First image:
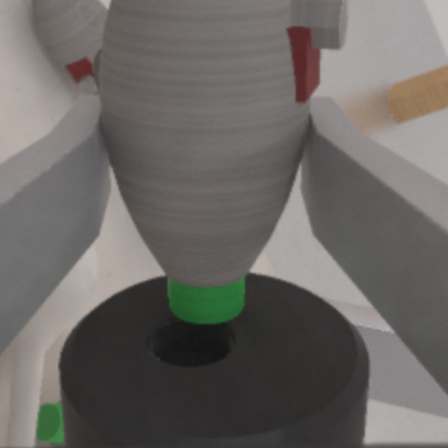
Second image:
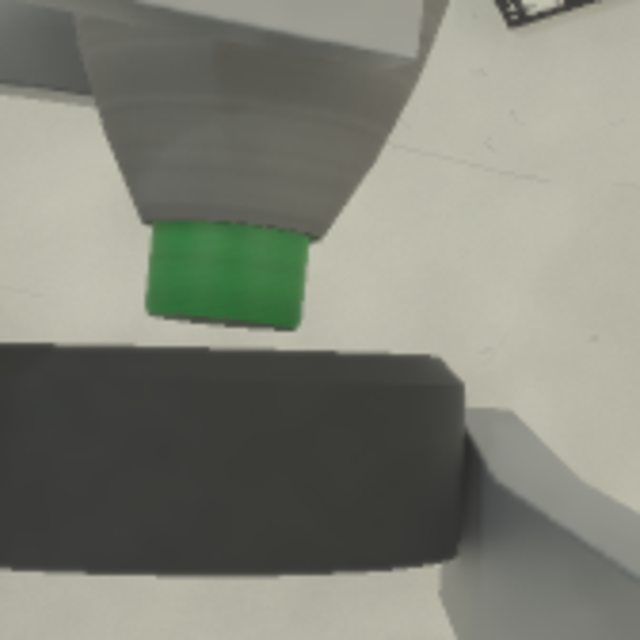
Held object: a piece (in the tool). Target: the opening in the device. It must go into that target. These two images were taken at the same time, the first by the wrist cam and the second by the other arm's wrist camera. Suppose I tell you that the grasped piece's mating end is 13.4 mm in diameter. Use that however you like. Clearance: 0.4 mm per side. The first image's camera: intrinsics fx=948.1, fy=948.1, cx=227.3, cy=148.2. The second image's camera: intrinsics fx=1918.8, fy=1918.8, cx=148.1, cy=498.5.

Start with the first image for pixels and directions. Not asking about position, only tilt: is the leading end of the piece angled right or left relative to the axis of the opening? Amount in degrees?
0.1° right
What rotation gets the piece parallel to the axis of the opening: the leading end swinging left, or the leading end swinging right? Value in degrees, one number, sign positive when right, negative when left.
-0.1
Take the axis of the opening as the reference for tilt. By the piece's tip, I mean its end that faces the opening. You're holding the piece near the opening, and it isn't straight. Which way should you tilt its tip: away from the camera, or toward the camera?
away
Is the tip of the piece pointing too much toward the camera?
Yes
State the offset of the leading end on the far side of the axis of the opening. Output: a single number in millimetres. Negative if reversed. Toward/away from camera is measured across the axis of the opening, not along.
7
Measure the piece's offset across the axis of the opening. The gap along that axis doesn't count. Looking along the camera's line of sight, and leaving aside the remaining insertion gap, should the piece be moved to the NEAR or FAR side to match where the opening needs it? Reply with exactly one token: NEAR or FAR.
NEAR
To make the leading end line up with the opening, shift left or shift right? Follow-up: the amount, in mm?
3 mm left
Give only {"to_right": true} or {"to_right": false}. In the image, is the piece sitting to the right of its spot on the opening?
{"to_right": true}
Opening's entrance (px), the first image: (191, 339)
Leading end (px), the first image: (206, 306)
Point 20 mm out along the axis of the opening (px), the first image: (190, 237)
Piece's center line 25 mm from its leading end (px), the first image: (205, 175)
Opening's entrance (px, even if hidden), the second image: (136, 349)
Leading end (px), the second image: (222, 322)
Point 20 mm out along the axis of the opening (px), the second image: (142, 111)
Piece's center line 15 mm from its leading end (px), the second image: (240, 145)
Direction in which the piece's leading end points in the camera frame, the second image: [-0.10, 0.99, 0.04]
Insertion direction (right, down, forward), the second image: [-0.02, 1.00, 0.07]
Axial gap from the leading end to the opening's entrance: 2 mm
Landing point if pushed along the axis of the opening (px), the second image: (221, 351)
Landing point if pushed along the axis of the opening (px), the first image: (206, 317)
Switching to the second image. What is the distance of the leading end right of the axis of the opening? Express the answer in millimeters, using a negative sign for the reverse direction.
7
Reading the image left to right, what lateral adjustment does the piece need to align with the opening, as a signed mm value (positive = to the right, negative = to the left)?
-7 mm
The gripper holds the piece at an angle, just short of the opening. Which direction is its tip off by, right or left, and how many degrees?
Left, 4.4 degrees
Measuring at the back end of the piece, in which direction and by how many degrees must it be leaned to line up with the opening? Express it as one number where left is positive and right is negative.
+4.4°
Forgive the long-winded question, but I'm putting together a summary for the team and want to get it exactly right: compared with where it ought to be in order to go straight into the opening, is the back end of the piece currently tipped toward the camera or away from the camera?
Away
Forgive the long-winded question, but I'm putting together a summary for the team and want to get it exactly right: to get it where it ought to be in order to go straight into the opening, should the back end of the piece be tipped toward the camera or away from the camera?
Toward
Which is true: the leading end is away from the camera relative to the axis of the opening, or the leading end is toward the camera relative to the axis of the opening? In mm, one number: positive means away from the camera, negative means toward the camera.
0
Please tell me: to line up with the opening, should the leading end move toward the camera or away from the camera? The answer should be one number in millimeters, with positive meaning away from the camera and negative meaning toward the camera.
0
